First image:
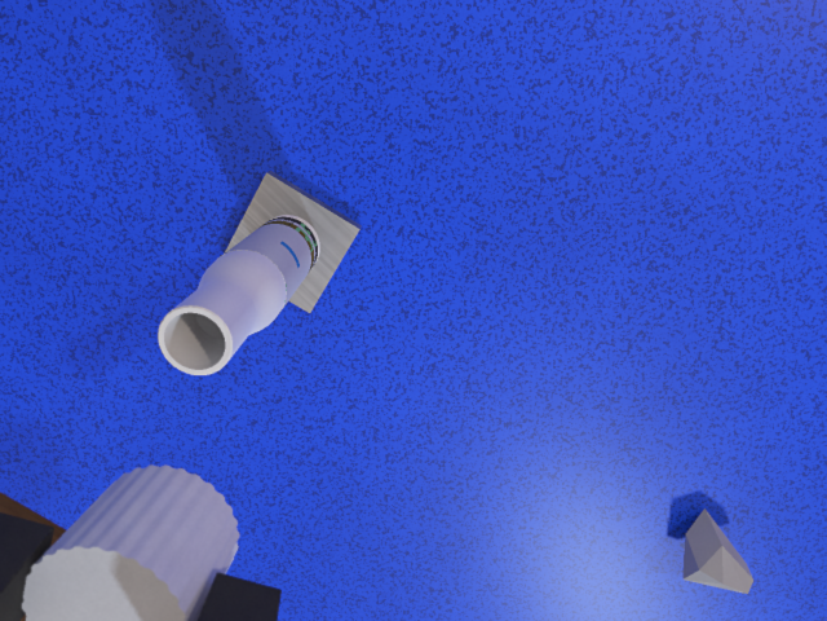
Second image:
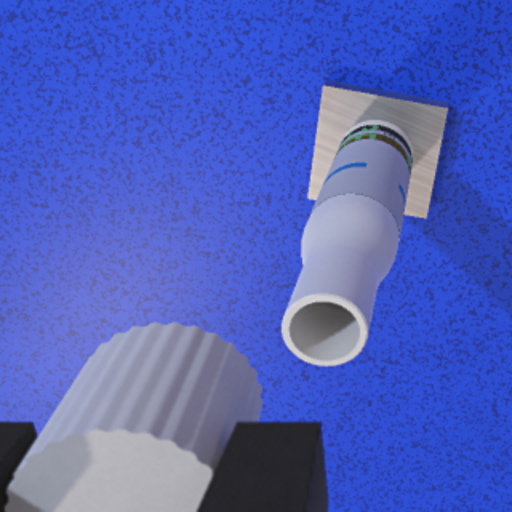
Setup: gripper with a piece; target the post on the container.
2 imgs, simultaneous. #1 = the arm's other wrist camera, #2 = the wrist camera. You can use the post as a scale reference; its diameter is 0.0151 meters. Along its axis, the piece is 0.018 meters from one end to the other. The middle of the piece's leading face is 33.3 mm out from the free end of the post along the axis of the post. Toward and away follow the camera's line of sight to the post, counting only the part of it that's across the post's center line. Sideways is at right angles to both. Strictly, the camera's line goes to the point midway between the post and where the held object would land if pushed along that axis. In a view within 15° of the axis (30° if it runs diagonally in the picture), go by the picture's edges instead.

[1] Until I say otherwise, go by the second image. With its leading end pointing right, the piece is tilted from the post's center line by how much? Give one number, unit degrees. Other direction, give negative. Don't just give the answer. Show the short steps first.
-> Leading end at (172, 396)
10 mm back along its center line: (146, 455)
If it were straight, that would be at (140, 456)
The difference has a component of 5.0 px right
At about 9.06 px/mm, that's 5.0 / 9.06 = 0.6 mm
Its back end leans asin(0.6 / 10) = 3° that way, so its leading end points left
So: -3

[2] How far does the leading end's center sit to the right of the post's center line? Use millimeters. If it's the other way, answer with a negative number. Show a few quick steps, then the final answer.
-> Leading end at (172, 396), post at (324, 331)
Gap along the axis ≈ 33.3 mm
Pushed straight on, it lands at (244, 262)
Its miss has a component of 100.0 px left
Scale that way ≈ 5.92 px/mm
Offset = 100.0 / 5.92 = 16.9 mm
So: -16.9

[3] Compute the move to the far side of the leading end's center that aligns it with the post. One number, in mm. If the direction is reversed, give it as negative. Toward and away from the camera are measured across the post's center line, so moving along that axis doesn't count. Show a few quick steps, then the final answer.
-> The second image: leading end at (172, 396), post at (324, 331)
The first image: leading end at (170, 526), post at (194, 341)
Let g be the gap along the axis, d the offset away from the second image's camera, and s the offset to the right in the second image
s ≈ -16.9 mm
In the second image it looks 12.0 mm out along the axis: 0.59 g + 0.8 d + 0.08 s = 12.0
In the first image it looks 23.5 mm out along the axis: 0.51 g - 0.86 d + 0.03 s = 23.5
Solving: g = 33.5 mm, d = -8.0 mm
So: 8.0
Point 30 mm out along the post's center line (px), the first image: (121, 416)
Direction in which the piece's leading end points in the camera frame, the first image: [0.09, -0.31, 0.95]
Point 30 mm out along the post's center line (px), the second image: (286, 461)
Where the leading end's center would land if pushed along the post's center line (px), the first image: (236, 419)

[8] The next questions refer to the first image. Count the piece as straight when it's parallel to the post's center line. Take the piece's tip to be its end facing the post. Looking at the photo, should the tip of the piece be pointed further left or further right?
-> It should be pointed further left.

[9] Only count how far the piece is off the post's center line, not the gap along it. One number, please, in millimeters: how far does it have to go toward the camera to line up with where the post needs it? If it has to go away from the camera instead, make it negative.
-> +9.4 mm
